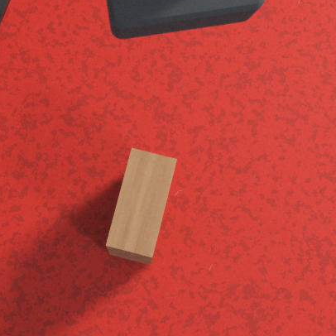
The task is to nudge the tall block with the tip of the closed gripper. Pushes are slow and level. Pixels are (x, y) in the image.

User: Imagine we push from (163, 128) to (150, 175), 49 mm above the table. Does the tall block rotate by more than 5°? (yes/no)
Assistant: no
